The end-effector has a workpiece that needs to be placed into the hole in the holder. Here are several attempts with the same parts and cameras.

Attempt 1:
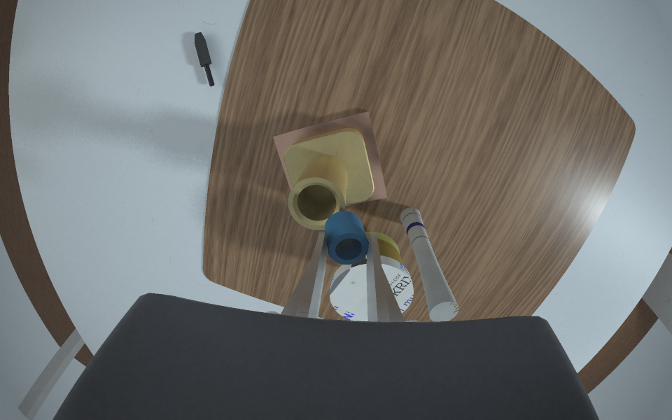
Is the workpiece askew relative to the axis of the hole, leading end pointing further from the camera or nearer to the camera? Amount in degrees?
Nearer, 1°
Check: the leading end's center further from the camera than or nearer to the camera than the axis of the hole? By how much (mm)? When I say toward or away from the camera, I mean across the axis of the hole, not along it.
Further, 7.5 mm
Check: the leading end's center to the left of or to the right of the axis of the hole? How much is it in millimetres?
Right, 16.0 mm
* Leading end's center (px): (343, 227)

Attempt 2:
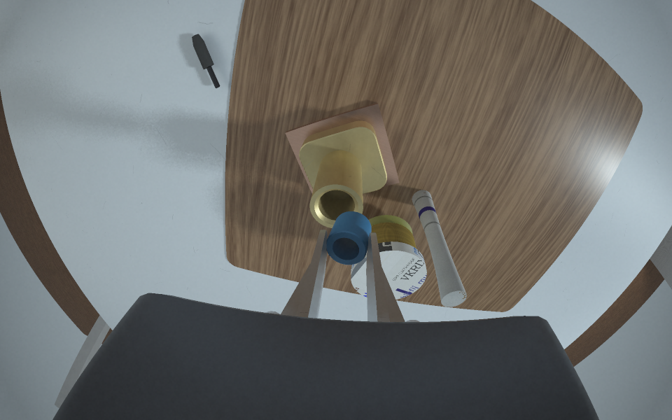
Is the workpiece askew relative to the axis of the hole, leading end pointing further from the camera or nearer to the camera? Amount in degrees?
Further, 7°
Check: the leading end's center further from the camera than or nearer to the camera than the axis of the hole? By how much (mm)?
Further, 1.4 mm
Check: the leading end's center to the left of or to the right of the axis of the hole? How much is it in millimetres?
Right, 9.5 mm
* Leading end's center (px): (352, 227)

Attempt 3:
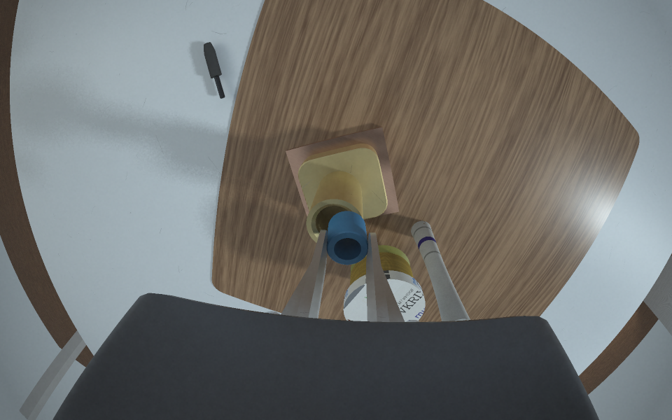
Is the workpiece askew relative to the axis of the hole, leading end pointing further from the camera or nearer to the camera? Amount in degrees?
Nearer, 3°
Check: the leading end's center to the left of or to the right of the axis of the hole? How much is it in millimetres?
Right, 6.5 mm
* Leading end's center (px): (346, 227)

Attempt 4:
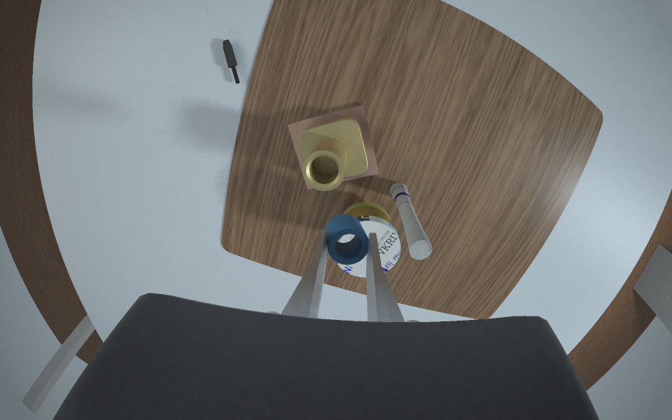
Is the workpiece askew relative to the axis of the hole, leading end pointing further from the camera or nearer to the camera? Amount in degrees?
Further, 10°
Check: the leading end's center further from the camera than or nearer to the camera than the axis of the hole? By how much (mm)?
Further, 10.9 mm
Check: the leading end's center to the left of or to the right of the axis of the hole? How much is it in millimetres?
Right, 19.4 mm
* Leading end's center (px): (343, 231)

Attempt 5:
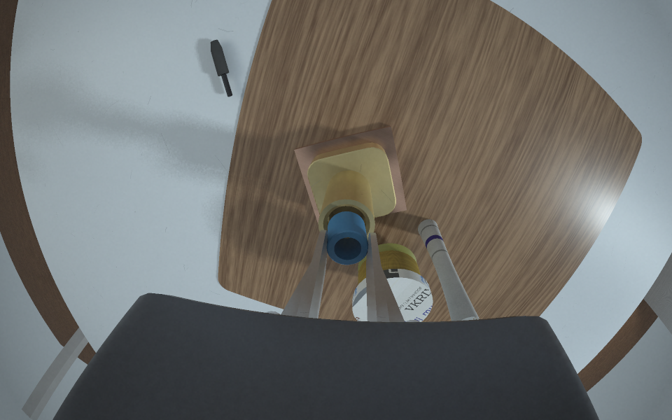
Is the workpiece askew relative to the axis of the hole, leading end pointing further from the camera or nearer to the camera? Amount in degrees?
0°
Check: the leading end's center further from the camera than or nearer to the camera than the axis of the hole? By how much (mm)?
Further, 0.2 mm
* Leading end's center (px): (346, 228)

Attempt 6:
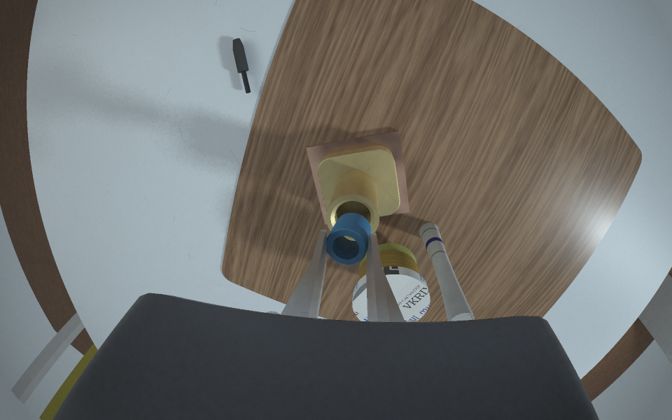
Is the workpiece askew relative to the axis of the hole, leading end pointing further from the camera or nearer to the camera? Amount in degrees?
Further, 2°
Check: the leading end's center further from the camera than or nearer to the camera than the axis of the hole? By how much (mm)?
0.0 mm
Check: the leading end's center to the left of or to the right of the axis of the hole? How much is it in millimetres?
Right, 0.7 mm
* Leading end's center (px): (352, 230)

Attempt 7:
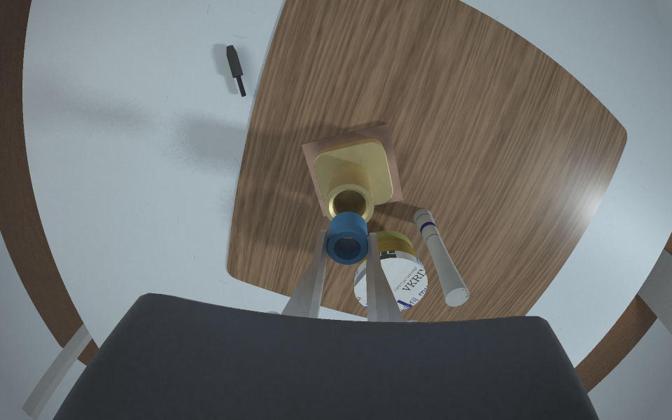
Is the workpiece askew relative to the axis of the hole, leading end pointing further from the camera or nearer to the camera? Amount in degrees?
0°
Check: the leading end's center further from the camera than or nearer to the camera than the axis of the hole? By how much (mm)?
0.0 mm
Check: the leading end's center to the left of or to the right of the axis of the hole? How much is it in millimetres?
Right, 0.1 mm
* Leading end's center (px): (348, 228)

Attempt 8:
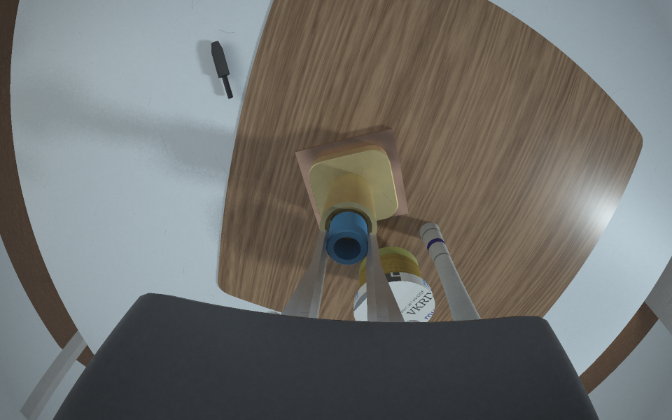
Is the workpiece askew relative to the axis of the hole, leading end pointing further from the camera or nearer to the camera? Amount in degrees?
0°
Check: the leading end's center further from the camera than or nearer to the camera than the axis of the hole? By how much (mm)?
0.0 mm
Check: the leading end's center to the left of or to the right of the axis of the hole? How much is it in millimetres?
0.0 mm
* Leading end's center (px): (348, 228)
